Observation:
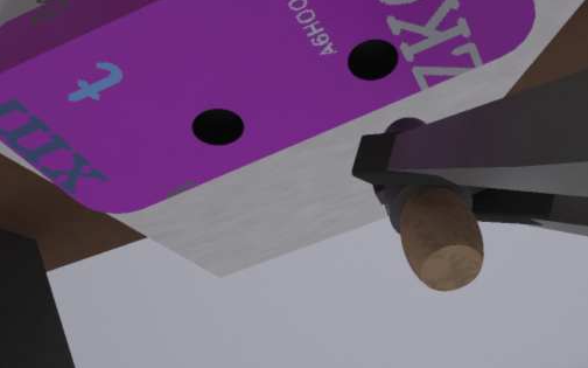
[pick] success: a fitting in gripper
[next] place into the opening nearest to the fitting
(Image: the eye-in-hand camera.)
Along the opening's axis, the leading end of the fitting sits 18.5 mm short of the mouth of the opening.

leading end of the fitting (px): (406, 137)
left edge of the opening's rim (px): (348, 67)
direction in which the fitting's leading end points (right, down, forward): [-0.21, -0.60, 0.77]
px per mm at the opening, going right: 5.0
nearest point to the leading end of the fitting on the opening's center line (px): (390, 123)
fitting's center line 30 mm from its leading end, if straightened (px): (443, 267)
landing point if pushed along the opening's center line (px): (388, 74)

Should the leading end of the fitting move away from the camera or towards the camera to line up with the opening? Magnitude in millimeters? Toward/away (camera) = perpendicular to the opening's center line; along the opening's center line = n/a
towards, 4.5 mm

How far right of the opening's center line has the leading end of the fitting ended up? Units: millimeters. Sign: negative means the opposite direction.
2.3

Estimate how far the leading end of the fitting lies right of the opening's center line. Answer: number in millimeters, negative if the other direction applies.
2.3

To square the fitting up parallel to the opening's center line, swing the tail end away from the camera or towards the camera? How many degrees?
away, 10°

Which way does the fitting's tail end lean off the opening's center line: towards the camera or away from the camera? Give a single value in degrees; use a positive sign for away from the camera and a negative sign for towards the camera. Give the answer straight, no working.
-10
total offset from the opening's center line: 5.1 mm
